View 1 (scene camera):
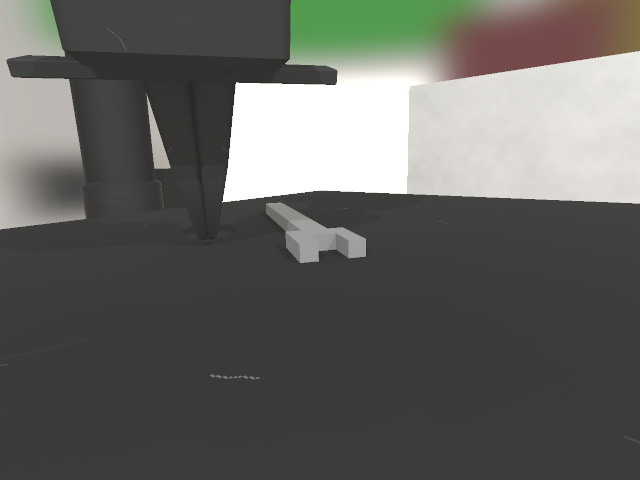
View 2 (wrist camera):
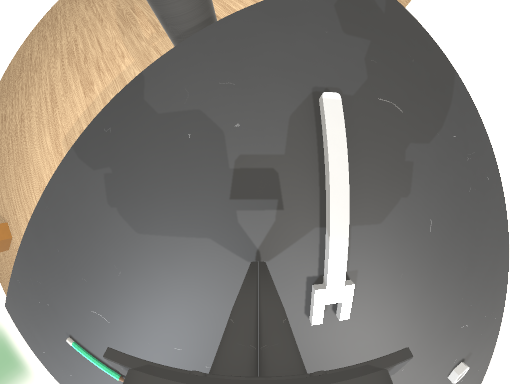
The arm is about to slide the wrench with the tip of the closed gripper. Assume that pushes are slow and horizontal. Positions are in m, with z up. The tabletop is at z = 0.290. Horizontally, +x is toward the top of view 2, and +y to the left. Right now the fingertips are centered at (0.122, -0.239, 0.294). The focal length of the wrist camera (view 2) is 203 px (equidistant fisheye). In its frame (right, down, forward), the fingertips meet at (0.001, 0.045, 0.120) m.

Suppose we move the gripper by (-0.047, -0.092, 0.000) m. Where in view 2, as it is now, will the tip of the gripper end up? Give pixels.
(376, 309)

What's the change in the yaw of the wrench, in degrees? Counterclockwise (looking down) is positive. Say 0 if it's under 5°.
30

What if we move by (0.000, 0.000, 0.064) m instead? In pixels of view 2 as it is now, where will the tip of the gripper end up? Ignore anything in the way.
(258, 333)

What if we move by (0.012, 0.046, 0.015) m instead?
(177, 250)

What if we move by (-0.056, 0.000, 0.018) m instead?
(257, 349)

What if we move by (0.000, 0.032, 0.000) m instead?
(207, 263)
